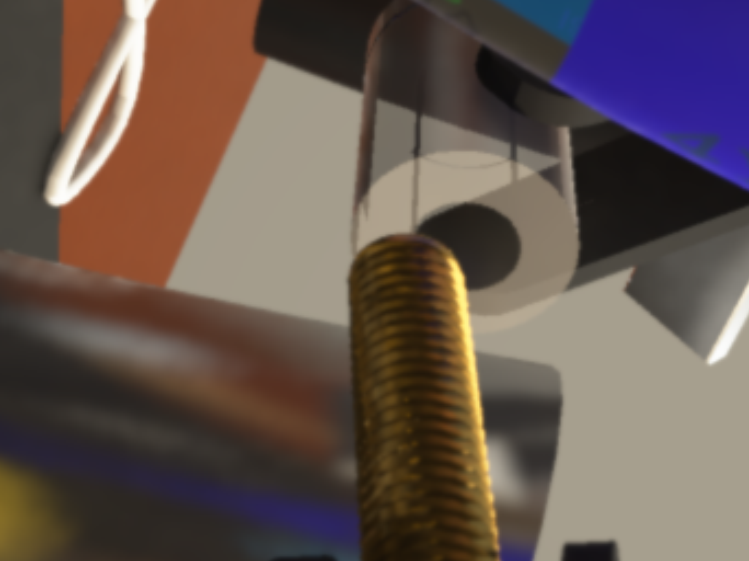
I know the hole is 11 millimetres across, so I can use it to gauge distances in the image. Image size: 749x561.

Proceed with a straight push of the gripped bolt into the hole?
No. Swing the gripped bolt's tail end 5° left, pivoting on its tip. Shift the gripped bolt 6 mm right and 8 mm away from the camera. Then push it straight in.
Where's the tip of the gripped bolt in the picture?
[405, 276]
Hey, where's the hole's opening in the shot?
[466, 247]
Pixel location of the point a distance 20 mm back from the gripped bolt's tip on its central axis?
[419, 435]
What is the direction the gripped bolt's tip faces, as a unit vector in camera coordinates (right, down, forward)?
[-0.19, -0.71, 0.67]
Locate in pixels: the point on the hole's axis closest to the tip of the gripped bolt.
[466, 349]
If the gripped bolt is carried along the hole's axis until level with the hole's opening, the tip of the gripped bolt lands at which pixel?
[409, 175]
